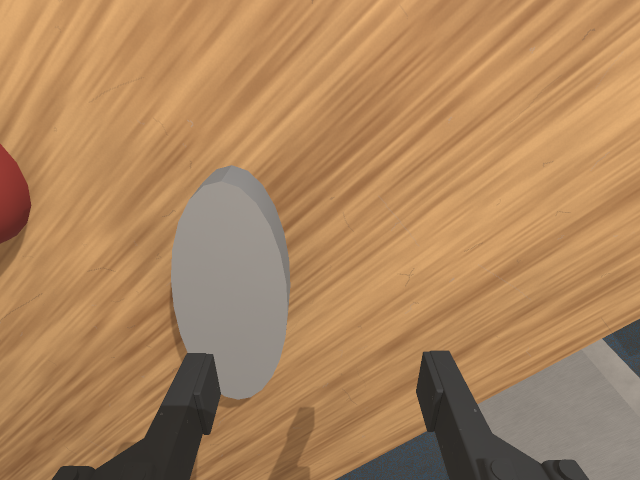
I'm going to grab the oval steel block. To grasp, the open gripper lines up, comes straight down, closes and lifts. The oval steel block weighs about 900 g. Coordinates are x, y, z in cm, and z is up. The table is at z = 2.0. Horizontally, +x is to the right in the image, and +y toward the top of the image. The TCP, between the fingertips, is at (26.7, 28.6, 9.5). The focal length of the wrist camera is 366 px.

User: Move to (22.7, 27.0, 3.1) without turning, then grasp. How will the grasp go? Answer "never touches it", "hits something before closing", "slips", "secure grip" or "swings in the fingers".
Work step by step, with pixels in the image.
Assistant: Open fingertips: (172, 296) and (303, 294)
Their height above the table: 1.1 cm
Way in: clear.
The fingers overlap it by 1.0 cm from their tips.
Width at the pads: 5.4 cm
Once gripped, the pads press on it head-on.
Weight: about 900 g
Center of mass: (235, 296), 0.1 cm horizontally from the middle of where it's gripped
The pads can hold that.
Answer: secure grip

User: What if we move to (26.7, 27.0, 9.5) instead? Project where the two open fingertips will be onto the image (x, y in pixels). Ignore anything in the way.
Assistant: (223, 406) and (412, 404)

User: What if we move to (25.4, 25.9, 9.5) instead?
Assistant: (190, 426) and (372, 424)

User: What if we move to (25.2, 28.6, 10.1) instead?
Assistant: (166, 387) and (376, 385)
